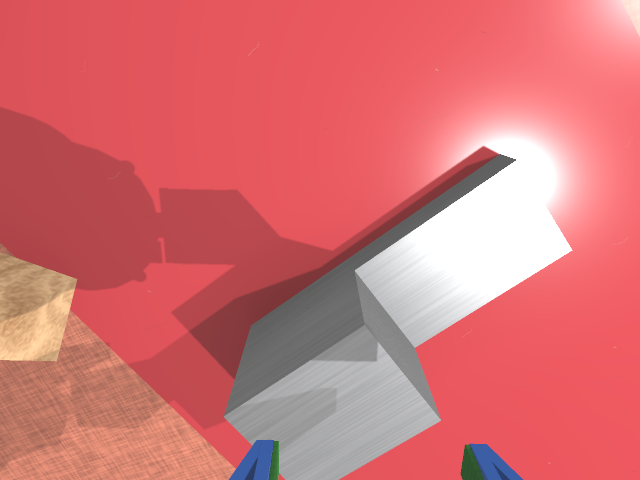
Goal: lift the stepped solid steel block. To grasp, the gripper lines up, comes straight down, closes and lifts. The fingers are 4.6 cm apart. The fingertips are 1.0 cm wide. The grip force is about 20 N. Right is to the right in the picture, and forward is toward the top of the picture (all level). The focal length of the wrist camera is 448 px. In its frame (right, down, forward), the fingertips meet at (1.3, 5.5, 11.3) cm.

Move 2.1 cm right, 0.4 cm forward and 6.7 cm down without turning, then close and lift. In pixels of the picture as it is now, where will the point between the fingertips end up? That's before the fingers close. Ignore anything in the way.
(407, 317)

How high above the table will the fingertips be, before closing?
4.0 cm

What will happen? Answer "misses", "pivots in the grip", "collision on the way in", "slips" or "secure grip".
collision on the way in

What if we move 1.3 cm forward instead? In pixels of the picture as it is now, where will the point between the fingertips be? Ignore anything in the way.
(372, 415)
